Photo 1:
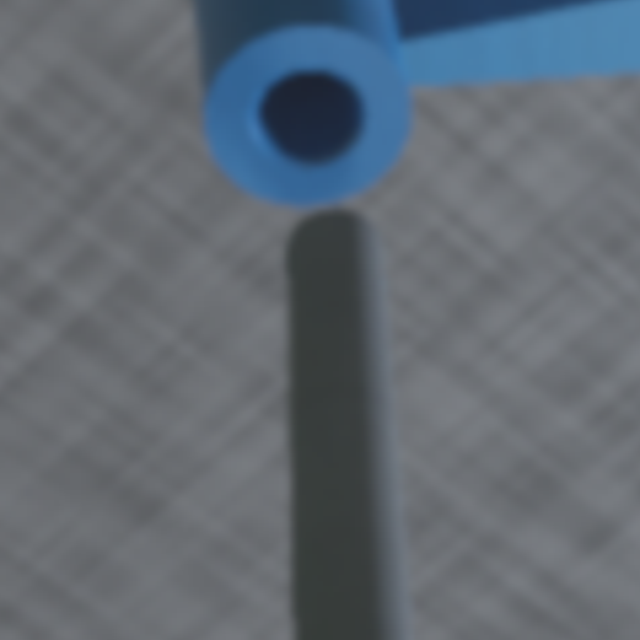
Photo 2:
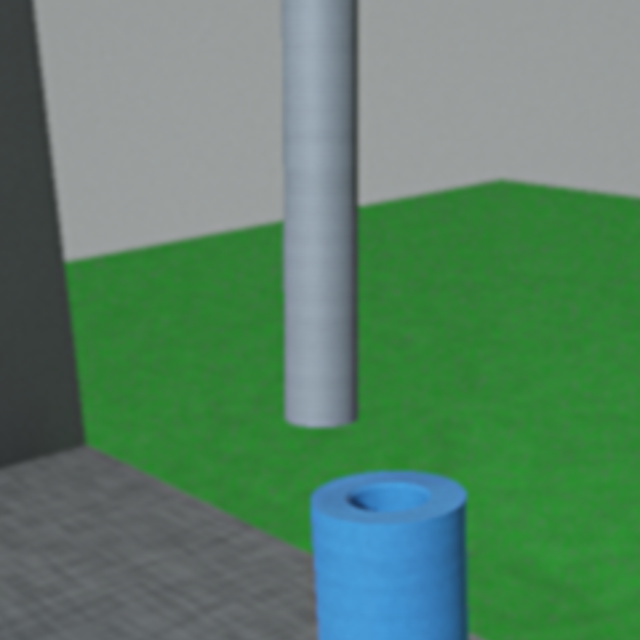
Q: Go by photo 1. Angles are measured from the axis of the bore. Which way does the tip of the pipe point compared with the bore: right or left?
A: Right

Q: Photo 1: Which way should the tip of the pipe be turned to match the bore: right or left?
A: Left

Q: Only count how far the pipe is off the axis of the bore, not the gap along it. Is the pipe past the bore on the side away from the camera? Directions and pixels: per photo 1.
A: Yes

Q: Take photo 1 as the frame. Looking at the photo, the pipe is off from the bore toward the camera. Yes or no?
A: No

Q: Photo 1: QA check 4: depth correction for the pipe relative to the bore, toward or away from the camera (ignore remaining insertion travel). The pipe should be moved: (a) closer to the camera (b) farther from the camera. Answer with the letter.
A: a

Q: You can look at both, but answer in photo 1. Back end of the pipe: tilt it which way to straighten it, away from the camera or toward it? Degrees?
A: Away from the camera, 3°

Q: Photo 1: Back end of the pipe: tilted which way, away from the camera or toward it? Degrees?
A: Toward the camera, 3°

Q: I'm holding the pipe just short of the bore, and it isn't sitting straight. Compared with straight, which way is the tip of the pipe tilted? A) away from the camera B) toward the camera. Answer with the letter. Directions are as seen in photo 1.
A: A
